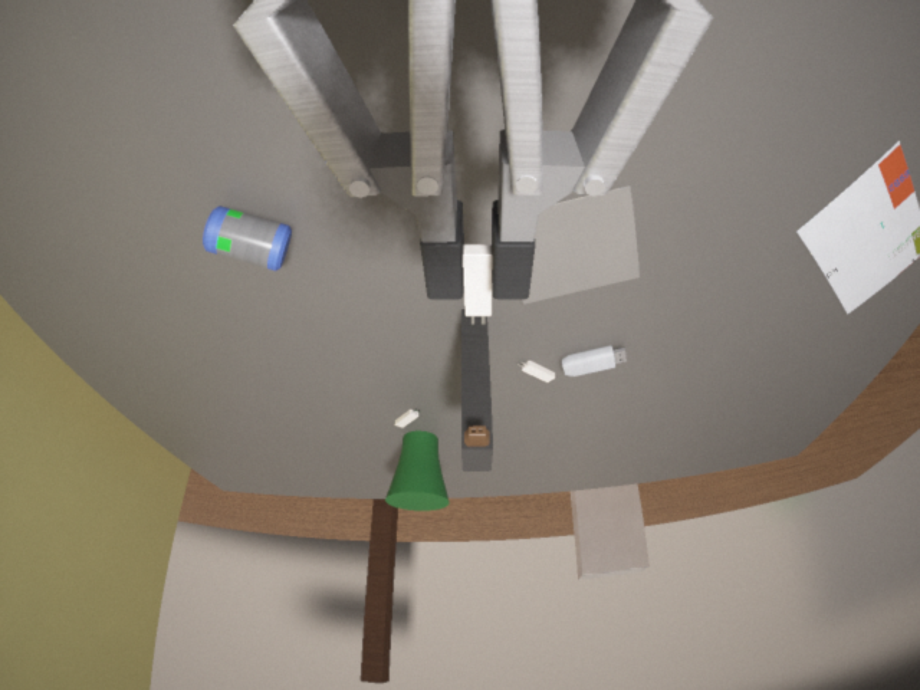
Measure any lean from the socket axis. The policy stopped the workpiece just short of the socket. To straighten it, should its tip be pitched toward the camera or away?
Its tip should be pitched toward the camera.
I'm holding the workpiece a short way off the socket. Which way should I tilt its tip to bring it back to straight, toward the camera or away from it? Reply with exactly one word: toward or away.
toward
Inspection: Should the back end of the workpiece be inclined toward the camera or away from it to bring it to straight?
The back end should be inclined 3° away from the camera.
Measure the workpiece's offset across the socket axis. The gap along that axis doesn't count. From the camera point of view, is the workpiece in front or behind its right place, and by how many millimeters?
In front, 1.5 mm
